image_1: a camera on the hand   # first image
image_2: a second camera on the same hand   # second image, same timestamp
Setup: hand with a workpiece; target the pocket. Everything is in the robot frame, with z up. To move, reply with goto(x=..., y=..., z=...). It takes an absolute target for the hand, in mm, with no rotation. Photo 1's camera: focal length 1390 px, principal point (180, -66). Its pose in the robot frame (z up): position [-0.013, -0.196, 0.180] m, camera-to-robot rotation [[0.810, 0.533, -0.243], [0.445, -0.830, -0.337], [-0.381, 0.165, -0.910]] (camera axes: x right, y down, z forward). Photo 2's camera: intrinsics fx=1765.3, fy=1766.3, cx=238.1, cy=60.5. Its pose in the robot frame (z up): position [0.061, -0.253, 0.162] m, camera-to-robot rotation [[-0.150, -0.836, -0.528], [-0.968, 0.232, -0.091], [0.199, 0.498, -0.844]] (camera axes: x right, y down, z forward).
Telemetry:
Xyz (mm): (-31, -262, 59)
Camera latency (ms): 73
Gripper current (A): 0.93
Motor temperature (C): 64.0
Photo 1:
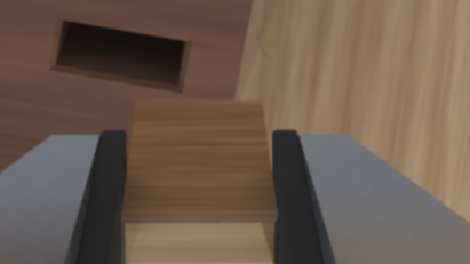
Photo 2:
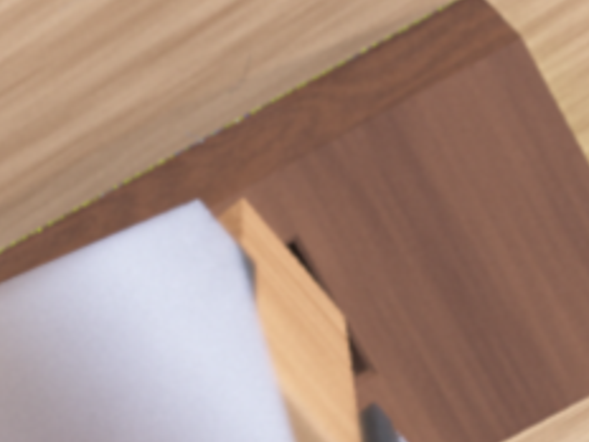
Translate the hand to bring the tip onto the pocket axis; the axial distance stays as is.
goto(x=-41, y=-264, z=63)

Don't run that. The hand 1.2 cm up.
goto(x=-31, y=-262, z=71)
